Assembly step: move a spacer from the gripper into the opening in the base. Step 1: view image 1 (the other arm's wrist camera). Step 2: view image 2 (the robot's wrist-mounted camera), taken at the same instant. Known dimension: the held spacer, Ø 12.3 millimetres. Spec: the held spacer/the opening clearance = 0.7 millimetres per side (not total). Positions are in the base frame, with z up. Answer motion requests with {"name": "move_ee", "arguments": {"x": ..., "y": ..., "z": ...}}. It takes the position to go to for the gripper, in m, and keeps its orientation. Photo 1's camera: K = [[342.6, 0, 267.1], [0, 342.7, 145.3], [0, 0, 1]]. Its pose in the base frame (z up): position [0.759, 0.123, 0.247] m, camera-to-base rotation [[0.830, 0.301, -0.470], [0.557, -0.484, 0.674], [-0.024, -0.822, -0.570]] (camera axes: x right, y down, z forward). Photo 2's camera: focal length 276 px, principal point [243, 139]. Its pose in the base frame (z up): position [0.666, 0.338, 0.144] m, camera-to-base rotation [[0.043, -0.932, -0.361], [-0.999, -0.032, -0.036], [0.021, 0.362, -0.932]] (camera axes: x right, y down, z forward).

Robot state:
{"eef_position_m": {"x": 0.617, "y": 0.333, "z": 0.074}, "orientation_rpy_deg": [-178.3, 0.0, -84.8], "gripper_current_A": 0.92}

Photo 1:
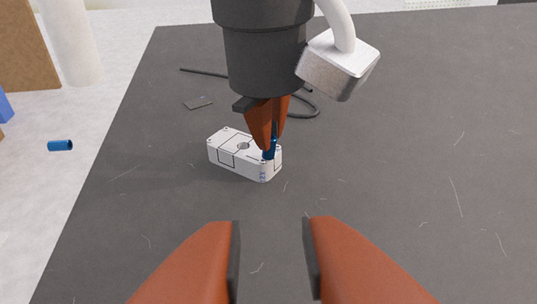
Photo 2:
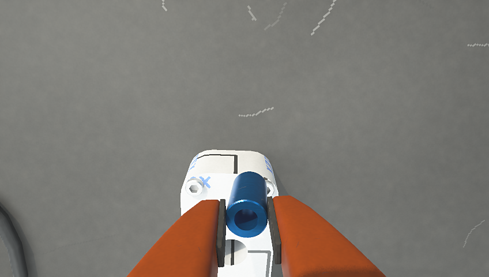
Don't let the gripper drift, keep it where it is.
{"name": "move_ee", "arguments": {"x": 0.617, "y": 0.333, "z": 0.074}}
